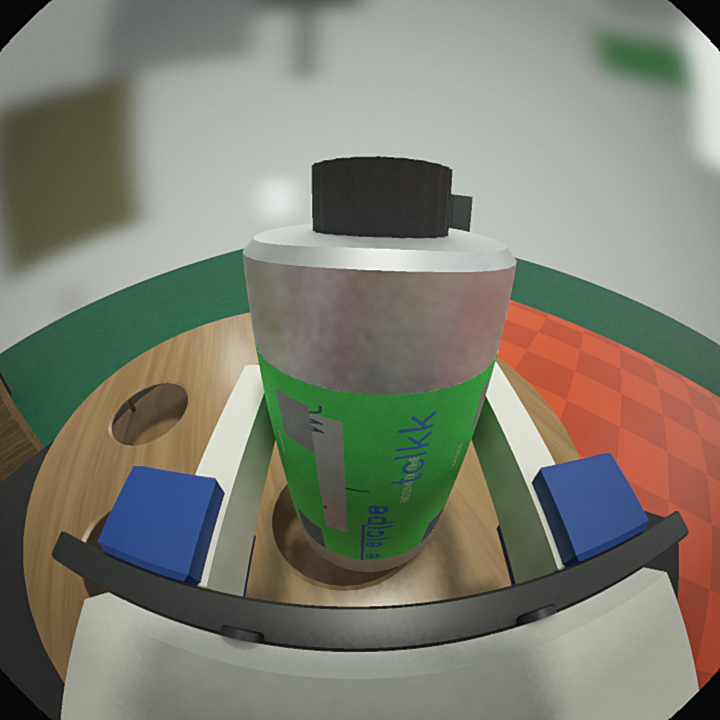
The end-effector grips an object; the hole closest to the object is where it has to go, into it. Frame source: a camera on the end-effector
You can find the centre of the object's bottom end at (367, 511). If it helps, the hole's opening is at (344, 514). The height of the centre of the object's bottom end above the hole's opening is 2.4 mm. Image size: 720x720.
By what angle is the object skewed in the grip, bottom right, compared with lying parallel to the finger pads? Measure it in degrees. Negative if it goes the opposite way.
-1
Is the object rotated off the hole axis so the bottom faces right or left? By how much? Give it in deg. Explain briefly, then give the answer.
Bottom at (367, 511)
50 mm back along its center line: (373, 409)
If it were straight, that would be at (370, 416)
The difference has a component of 4.3 px right
At about 4.09 px/mm, that's 4.3 / 4.09 = 1.1 mm
Its upper end leans asin(1.1 / 50) = 1° that way, so its bottom points left
=> 1 degree left
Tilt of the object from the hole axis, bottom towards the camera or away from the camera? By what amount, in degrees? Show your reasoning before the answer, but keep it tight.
If it were straight, the object would be seen about 27° from end-on
It's seen about 30° from end-on
Its upper end leans 30 - 27 = 3° away from the camera, so its bottom points towards the camera
=> 3 degrees towards
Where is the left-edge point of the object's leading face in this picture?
(305, 511)
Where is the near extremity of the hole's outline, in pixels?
(346, 585)
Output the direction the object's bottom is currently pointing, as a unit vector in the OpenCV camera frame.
[-0.01, 0.86, 0.51]
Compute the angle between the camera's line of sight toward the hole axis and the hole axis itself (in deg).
26
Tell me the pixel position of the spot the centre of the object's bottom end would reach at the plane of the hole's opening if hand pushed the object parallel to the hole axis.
(367, 514)
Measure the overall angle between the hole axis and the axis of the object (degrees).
3
